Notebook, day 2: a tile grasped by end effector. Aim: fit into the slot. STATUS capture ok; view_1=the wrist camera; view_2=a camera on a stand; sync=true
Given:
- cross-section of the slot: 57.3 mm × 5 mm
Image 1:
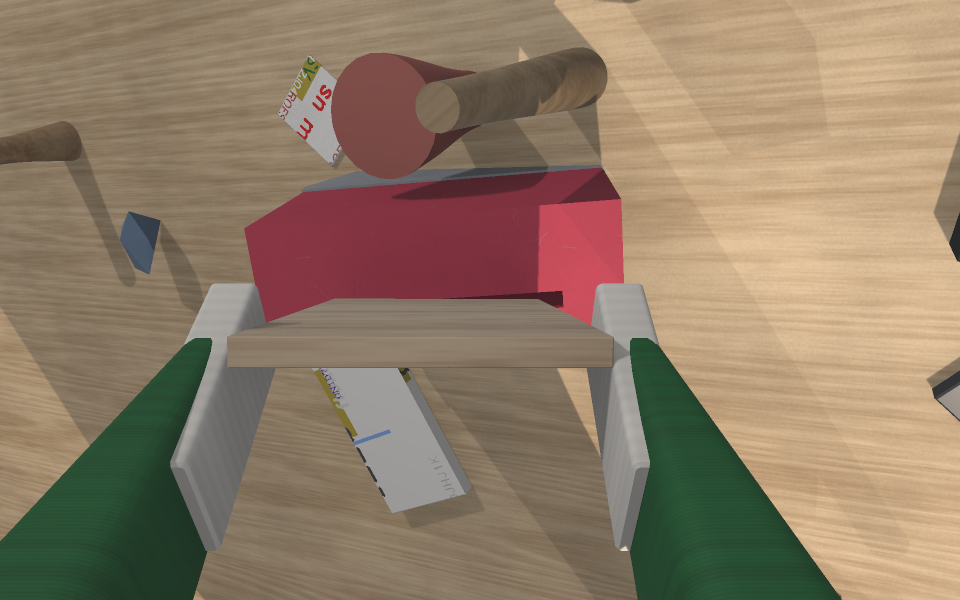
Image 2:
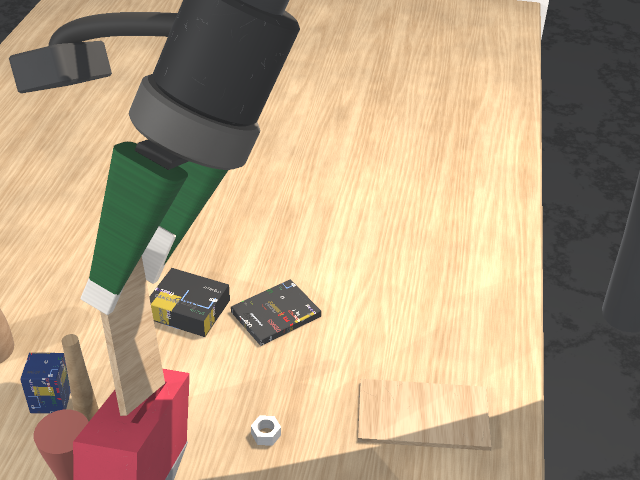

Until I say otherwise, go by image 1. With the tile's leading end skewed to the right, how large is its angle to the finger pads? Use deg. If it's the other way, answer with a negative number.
-2
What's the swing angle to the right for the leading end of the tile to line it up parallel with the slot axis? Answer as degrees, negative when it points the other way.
1
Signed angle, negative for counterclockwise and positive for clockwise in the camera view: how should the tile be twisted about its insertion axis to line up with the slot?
-5°
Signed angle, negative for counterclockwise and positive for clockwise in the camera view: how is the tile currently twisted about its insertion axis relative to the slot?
5°
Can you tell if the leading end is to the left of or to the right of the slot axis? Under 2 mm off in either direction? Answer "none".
left
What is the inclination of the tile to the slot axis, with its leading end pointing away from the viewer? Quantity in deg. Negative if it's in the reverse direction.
16
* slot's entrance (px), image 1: [462, 305]
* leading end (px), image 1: [437, 307]
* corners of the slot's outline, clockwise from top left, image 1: [363, 304], [562, 290], [563, 307], [366, 320]
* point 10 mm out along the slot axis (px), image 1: [459, 317]
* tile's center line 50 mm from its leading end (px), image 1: [431, 323]
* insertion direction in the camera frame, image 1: [0.07, -0.32, 0.94]
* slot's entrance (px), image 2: [149, 401]
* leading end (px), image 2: [143, 398]
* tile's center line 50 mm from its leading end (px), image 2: [130, 326]
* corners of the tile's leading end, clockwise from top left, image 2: [120, 415], [159, 383], [165, 383], [126, 415]
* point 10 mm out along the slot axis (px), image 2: [149, 387]
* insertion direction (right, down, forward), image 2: [-0.09, 0.94, 0.34]
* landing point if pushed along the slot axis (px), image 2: [143, 405]
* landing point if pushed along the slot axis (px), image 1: [439, 301]
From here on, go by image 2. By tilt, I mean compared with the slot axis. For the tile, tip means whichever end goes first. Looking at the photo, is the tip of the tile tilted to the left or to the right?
To the right.
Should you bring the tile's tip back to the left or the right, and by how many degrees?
The left, 11°
